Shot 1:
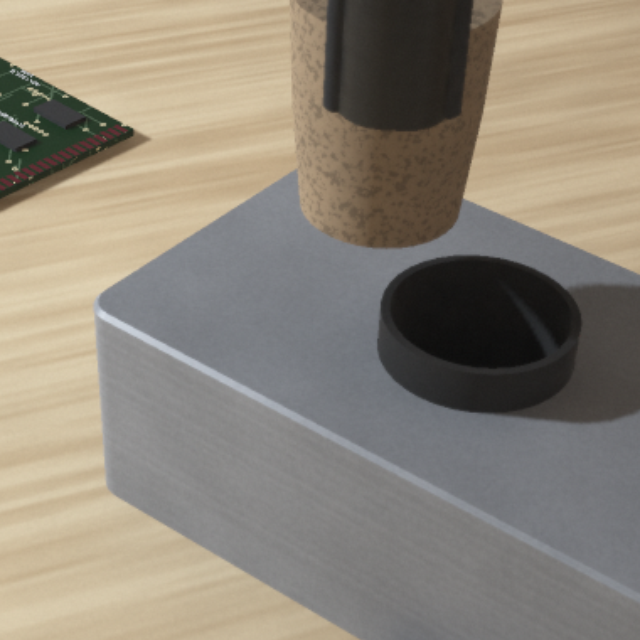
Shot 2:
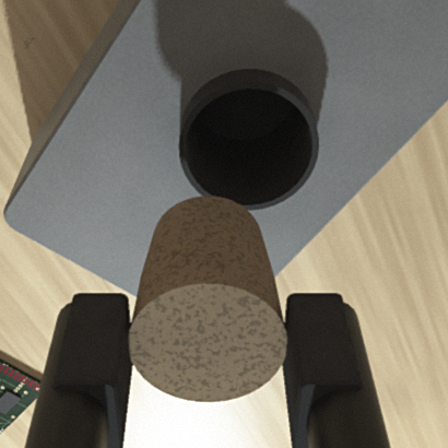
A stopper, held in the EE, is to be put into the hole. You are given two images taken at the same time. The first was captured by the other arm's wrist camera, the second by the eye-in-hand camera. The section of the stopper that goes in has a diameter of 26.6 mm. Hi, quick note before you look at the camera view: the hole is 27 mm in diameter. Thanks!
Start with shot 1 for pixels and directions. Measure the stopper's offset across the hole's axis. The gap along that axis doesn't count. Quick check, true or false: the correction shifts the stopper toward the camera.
True

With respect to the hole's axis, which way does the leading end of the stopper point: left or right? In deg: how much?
0°

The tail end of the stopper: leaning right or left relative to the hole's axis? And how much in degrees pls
0°

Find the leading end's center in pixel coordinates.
(379, 203)

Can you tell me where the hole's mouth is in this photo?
(481, 312)

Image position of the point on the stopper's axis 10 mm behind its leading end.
(384, 142)

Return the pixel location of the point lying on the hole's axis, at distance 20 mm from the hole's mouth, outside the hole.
(497, 194)

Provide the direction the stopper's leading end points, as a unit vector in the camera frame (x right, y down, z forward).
[-0.05, 0.73, 0.68]

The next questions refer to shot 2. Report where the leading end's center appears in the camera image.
(207, 243)

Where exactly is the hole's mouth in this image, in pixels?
(248, 150)

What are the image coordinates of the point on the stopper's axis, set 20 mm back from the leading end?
(207, 302)

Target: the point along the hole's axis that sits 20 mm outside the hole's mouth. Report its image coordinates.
(253, 198)

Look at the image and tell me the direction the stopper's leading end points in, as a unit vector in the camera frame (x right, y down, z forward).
[0.00, -0.63, 0.78]

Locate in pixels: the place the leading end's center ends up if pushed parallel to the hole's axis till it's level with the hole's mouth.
(207, 214)

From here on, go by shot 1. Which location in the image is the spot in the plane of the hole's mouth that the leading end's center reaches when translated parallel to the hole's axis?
(374, 272)

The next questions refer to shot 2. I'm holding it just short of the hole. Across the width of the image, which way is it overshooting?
To the left.

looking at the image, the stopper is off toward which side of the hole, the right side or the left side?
the left side
